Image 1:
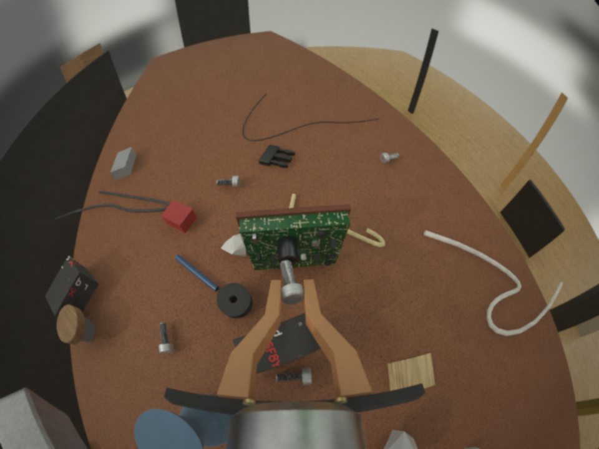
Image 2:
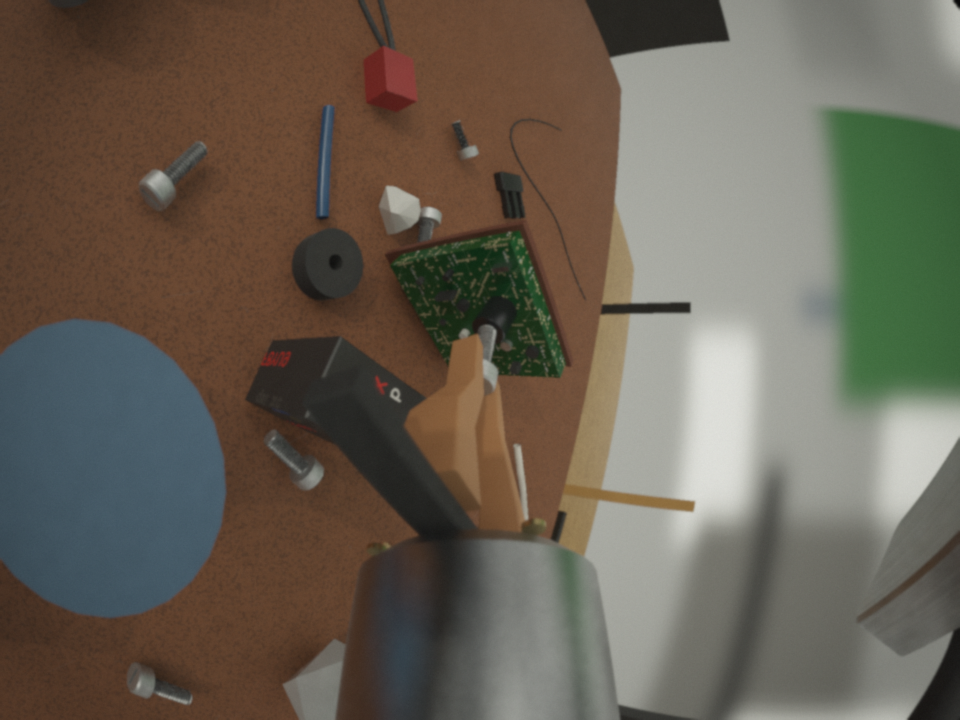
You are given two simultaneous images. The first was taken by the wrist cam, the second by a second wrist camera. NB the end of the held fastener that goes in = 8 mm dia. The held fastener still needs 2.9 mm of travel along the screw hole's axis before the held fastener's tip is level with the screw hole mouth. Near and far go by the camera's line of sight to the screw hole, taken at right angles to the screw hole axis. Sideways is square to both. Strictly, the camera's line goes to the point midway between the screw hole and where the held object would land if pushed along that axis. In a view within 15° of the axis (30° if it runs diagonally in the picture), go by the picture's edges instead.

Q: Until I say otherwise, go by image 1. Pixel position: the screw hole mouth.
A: (289, 260)
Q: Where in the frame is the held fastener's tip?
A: (285, 263)
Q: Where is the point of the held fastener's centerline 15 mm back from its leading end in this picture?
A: (289, 281)
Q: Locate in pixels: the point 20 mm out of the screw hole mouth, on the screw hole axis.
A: (291, 287)
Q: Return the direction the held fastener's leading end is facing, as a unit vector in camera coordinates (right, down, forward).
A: [-0.21, -0.69, 0.70]
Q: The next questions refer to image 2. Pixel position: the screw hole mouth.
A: (487, 331)
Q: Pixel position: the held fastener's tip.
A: (487, 331)
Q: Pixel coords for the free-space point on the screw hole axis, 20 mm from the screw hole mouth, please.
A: (468, 363)
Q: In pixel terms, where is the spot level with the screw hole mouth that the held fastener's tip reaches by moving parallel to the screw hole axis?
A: (490, 326)
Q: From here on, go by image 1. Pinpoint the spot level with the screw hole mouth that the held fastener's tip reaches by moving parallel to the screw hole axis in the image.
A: (285, 259)
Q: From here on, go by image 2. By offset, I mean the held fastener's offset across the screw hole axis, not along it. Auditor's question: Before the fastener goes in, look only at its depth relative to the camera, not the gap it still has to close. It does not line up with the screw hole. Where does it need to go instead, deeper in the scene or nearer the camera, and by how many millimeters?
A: Deeper in the scene, 3.6 mm
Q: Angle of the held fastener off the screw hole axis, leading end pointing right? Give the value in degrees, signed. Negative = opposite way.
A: -14
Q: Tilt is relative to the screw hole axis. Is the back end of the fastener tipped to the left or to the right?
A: right
